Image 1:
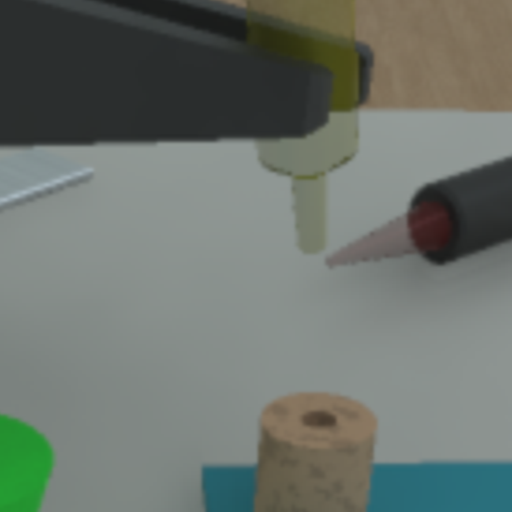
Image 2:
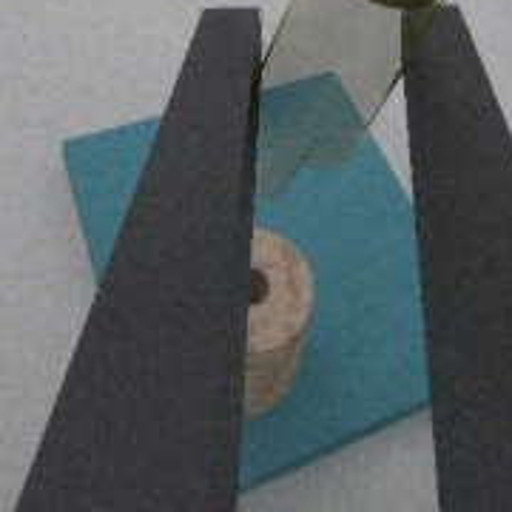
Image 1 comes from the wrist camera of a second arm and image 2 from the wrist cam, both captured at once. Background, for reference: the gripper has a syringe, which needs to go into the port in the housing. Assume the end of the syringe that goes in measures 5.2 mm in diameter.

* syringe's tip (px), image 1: (312, 246)
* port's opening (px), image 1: (318, 419)
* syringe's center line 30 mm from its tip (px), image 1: (301, 38)
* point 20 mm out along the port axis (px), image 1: (330, 296)
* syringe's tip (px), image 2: (269, 185)
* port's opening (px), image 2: (249, 286)
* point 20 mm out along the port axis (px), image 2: (264, 196)
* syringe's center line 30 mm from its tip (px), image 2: (351, 27)
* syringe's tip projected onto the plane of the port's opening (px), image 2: (248, 310)
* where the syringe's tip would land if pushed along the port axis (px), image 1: (297, 415)

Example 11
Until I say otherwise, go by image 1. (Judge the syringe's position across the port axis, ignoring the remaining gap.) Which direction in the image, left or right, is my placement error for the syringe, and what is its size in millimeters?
Left, 3.4 mm

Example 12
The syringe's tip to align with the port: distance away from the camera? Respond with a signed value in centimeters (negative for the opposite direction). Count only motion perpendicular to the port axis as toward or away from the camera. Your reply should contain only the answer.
-0.09

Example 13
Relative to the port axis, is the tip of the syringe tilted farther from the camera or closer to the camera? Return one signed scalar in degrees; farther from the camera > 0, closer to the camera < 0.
+8.9

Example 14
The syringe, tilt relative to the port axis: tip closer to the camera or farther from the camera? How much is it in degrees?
farther, 8.9°

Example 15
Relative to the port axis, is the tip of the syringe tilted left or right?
right

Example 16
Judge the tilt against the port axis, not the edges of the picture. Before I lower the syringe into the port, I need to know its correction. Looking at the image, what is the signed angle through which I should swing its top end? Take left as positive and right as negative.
-7.1°

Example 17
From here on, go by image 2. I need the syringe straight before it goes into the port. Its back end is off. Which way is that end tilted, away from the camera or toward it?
Toward the camera.

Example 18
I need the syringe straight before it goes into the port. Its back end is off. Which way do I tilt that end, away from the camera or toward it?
Away from the camera.

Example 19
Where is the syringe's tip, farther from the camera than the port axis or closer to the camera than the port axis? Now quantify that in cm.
closer, 0.35 cm
